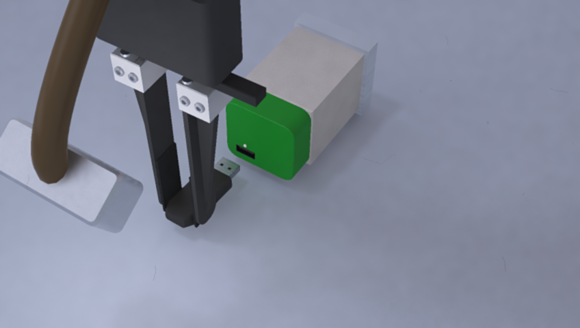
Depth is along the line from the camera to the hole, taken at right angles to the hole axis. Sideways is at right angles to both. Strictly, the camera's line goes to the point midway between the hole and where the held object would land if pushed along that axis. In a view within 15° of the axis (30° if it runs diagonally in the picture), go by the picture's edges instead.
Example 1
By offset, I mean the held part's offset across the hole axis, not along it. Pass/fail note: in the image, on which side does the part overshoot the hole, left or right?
Left
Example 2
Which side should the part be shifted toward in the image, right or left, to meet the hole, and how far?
Right, 1.3 mm
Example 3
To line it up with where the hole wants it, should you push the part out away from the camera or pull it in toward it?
Pull in
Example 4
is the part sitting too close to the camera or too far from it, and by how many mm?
too far from the camera, 4.0 mm
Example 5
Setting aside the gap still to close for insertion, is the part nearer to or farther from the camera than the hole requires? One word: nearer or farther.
farther
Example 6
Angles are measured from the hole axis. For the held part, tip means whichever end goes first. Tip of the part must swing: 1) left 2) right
1
